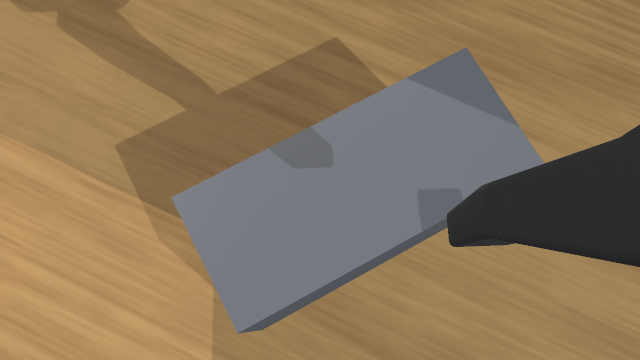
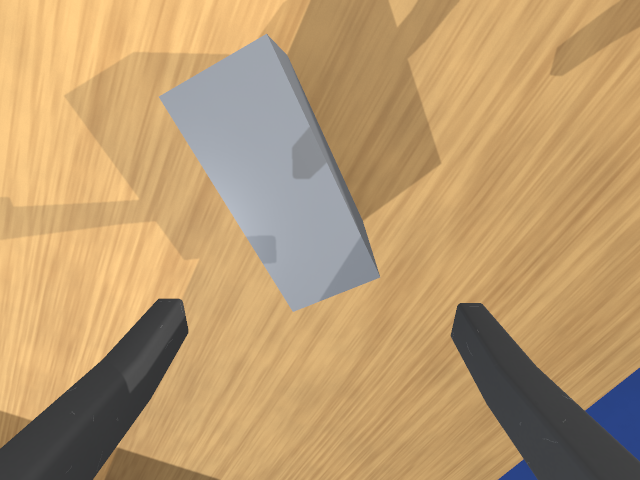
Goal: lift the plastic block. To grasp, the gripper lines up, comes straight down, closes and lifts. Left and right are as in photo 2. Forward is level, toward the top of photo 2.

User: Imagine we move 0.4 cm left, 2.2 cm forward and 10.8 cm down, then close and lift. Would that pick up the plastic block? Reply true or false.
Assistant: false

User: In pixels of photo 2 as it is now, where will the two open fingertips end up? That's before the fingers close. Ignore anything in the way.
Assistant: (240, 177) and (388, 179)

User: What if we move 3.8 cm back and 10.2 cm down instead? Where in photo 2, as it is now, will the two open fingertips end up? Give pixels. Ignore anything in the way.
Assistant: (253, 268) and (388, 270)

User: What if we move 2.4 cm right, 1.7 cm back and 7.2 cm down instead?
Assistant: (282, 261) and (444, 263)
